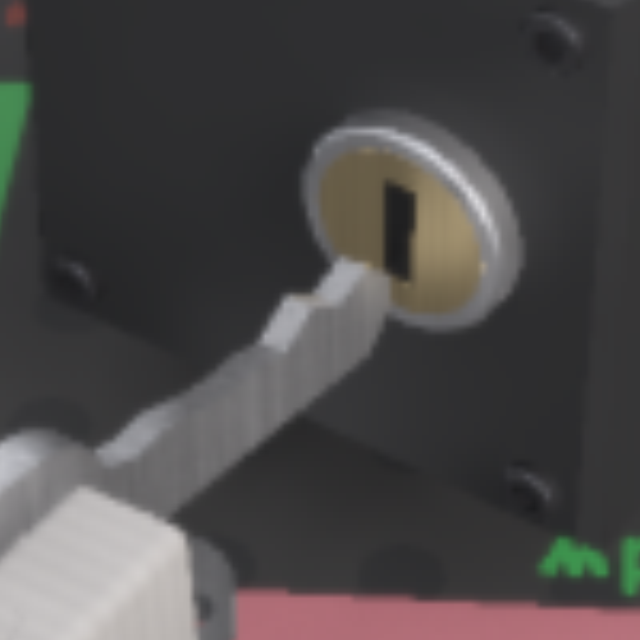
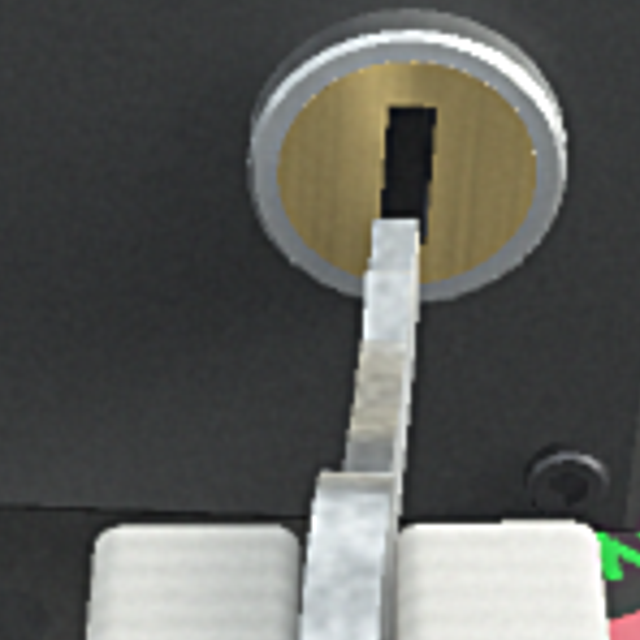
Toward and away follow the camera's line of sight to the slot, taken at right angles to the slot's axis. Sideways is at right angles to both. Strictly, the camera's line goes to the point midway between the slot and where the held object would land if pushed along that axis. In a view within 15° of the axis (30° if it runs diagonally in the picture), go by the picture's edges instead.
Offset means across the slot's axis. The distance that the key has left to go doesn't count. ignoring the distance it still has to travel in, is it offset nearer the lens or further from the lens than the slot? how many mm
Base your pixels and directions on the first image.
further from the lens, 3.4 mm
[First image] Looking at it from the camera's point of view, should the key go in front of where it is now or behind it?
front
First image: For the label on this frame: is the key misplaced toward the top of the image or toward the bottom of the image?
Bottom
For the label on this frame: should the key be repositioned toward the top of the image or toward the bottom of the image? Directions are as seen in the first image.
Top
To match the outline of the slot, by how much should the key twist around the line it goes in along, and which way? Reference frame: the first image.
Clockwise, 3.4°.
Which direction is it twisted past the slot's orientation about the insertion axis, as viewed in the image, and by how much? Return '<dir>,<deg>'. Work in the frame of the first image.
counterclockwise,3.4
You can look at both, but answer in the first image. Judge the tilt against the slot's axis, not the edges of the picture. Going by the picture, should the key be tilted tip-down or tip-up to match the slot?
tip-up
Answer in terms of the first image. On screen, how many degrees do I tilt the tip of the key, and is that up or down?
4.7°, up
